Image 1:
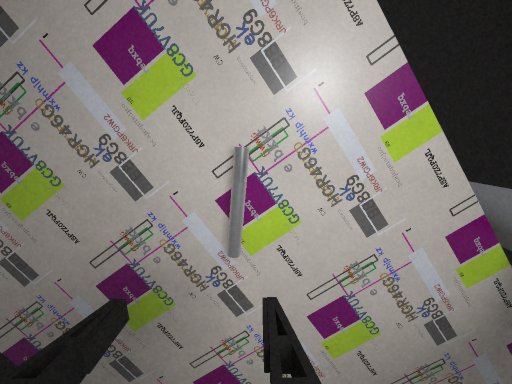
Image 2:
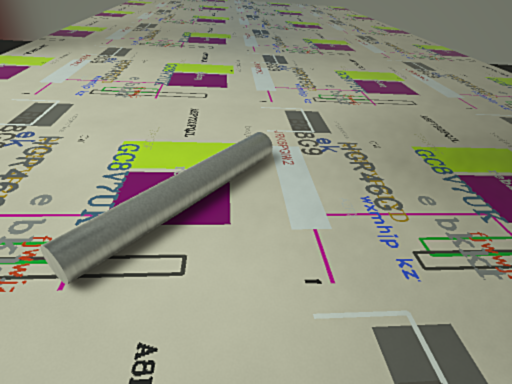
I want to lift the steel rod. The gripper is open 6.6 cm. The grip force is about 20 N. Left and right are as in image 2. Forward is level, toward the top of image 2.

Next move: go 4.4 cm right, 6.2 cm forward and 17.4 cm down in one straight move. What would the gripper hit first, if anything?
Nothing
